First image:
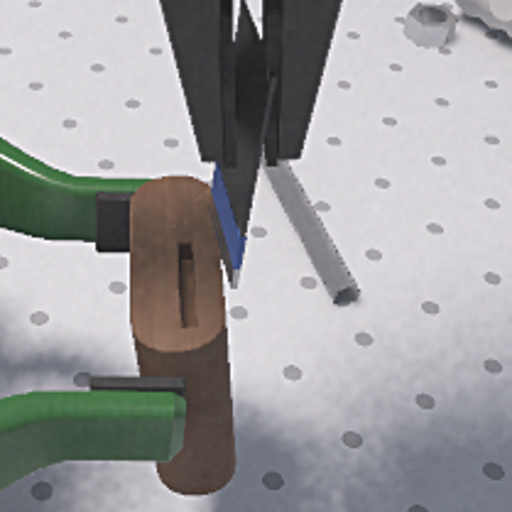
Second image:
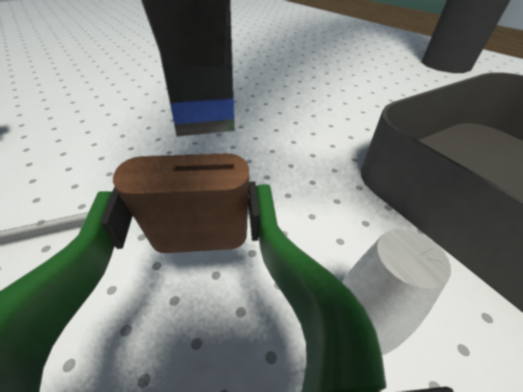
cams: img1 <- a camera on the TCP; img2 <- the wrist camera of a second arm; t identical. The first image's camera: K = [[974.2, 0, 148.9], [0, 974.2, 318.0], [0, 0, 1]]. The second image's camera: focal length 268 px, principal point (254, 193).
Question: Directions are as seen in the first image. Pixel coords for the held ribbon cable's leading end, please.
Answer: (222, 247)
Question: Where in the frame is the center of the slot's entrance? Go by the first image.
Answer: (186, 282)
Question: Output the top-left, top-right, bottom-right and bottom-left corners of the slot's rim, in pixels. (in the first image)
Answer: (177, 243), (191, 241), (196, 325), (181, 326)
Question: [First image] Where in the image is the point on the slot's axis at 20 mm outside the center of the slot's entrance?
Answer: (175, 184)
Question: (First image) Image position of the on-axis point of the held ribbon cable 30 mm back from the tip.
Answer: (251, 76)
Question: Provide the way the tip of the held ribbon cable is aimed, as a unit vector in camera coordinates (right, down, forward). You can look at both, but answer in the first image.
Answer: [-0.07, 0.67, 0.74]
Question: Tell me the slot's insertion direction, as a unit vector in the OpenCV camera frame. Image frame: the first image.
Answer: [0.10, 0.66, 0.74]
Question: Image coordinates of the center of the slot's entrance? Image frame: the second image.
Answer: (203, 166)
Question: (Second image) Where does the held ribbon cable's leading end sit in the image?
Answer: (206, 133)
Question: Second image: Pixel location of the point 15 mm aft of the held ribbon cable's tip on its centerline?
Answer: (200, 81)
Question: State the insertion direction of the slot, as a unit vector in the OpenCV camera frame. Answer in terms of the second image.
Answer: [-0.04, 0.60, 0.80]
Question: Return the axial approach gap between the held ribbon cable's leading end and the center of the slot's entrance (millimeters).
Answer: 8.3 mm
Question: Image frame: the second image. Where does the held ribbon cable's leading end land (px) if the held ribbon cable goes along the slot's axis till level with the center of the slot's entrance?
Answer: (208, 153)
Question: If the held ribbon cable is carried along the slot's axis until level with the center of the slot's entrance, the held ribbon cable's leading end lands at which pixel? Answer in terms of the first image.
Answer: (224, 285)
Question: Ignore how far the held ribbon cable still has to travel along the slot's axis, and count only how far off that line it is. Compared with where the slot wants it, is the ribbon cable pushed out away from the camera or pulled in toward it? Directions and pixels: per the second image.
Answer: Pushed out
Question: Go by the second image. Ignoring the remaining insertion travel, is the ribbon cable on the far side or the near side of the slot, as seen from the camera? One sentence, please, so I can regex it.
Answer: It is on the far side.
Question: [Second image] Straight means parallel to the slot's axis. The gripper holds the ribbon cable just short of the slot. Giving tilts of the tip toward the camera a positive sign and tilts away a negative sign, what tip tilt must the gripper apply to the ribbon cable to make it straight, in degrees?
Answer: -10°
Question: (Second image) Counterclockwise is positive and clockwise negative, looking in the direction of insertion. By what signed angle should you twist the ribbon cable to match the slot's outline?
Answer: -8°
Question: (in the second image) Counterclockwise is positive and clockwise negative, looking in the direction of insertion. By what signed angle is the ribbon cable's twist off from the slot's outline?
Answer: +8°
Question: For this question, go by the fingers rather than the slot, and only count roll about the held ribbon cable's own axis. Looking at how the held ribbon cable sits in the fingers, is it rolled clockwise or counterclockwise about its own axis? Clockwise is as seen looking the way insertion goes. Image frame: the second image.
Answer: Counterclockwise
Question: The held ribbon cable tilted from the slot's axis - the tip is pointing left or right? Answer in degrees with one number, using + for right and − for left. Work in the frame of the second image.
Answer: -1
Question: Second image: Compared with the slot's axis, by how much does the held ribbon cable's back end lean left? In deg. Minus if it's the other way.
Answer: -1
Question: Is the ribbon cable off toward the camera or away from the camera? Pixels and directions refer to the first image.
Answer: toward the camera
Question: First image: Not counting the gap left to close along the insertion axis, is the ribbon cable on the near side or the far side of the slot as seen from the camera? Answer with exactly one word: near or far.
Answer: near
